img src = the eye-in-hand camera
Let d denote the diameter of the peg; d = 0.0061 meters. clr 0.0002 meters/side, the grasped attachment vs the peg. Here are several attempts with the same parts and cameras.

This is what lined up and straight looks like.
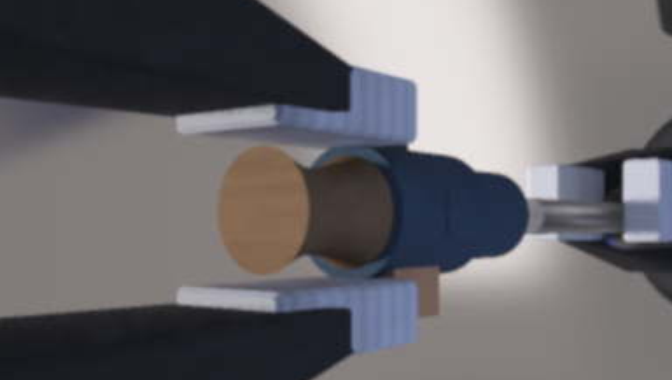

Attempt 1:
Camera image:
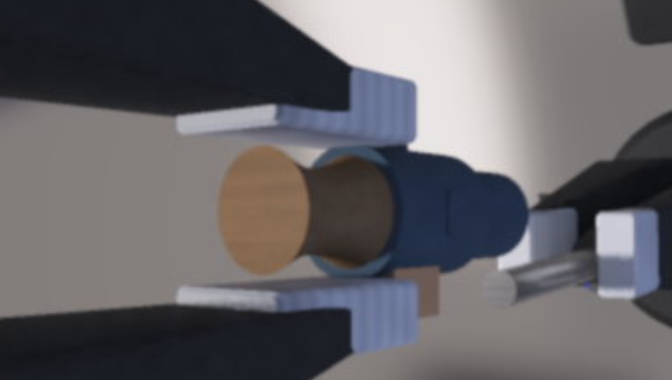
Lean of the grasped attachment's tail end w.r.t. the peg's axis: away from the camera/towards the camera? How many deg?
1° away
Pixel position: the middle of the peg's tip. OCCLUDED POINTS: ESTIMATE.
(498, 289)
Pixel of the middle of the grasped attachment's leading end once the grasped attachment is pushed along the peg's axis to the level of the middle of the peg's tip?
(500, 214)
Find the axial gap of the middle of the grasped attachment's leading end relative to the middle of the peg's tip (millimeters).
2.5

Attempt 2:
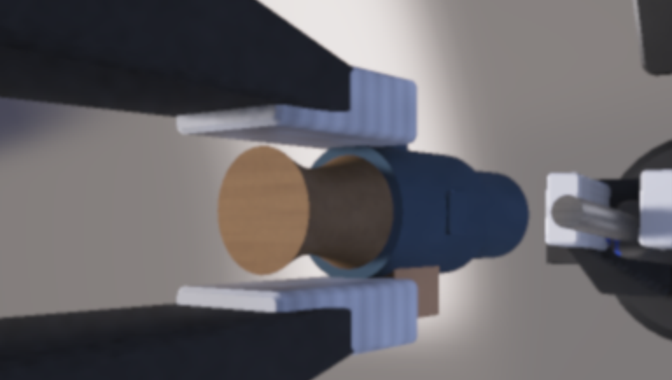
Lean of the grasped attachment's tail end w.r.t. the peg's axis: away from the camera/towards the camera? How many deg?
5° away
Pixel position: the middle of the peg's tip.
(566, 211)
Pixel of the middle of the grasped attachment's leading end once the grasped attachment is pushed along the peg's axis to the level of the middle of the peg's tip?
(549, 227)
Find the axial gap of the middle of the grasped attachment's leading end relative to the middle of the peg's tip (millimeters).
24.4

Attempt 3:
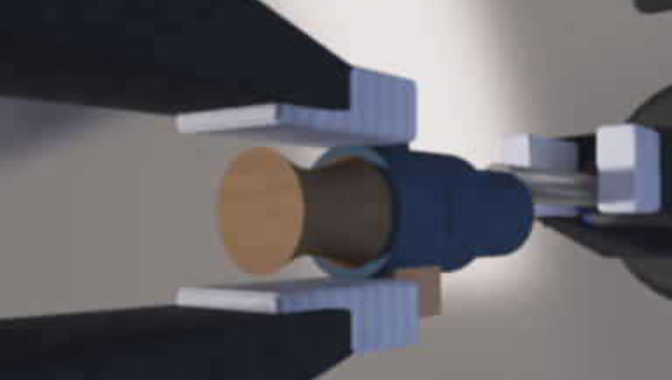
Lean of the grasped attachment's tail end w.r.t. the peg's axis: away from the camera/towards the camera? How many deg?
3° away
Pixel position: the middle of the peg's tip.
(496, 182)
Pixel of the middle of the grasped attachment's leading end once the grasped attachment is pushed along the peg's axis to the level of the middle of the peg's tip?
(503, 214)
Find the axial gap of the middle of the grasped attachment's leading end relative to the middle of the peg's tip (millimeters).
1.7

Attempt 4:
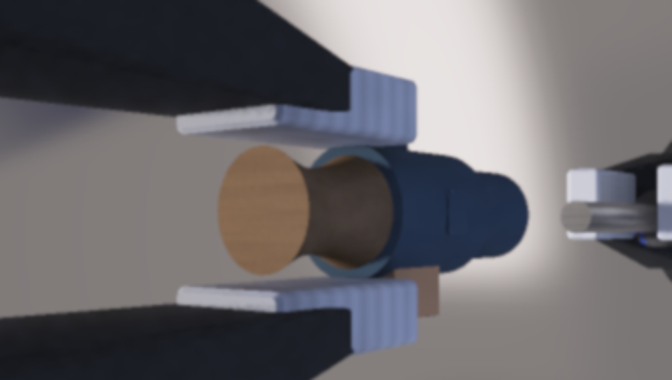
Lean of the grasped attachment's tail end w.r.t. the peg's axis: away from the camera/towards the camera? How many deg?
0°
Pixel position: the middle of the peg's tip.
(575, 216)
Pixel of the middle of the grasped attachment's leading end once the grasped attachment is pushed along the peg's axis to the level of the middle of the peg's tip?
(575, 216)
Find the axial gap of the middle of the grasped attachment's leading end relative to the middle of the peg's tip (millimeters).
30.0

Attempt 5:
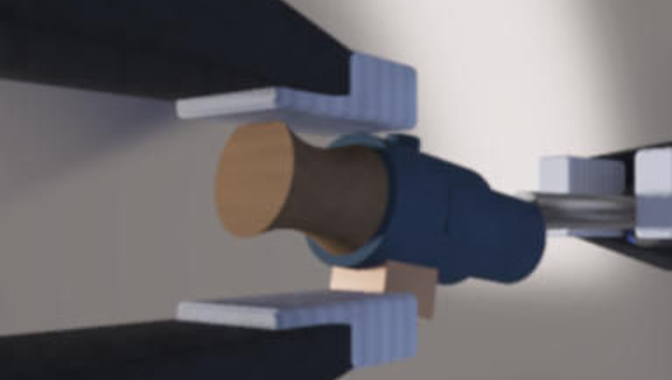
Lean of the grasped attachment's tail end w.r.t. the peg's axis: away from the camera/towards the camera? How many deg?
2° away
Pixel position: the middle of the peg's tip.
(522, 210)
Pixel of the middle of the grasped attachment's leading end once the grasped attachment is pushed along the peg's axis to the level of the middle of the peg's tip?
(522, 240)
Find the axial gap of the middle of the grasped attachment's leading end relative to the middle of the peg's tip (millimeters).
3.1

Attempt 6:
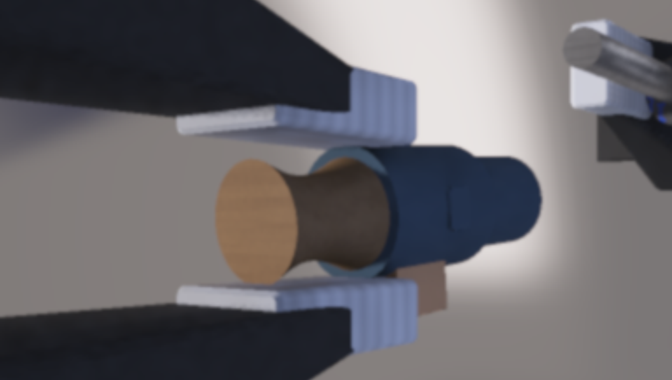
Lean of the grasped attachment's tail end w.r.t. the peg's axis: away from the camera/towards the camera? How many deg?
3° away
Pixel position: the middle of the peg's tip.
(582, 47)
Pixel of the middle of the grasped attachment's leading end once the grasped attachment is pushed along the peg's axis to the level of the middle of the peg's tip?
(512, 199)
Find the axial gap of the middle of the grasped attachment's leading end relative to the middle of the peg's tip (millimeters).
2.0

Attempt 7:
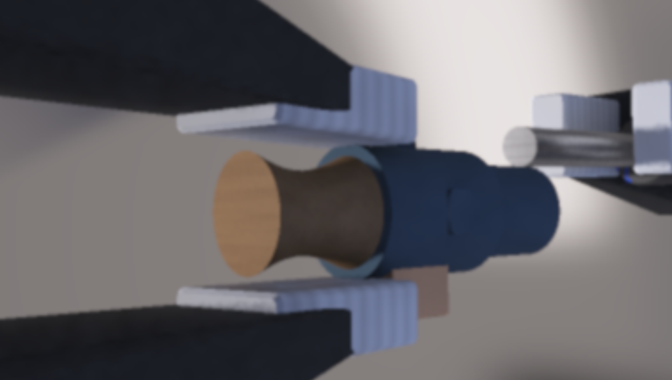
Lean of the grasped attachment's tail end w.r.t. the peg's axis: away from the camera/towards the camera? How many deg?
7° away
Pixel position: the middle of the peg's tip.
(519, 146)
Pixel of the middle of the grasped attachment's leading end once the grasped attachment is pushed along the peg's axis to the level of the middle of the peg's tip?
(529, 210)
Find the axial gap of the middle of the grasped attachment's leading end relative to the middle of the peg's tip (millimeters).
1.0
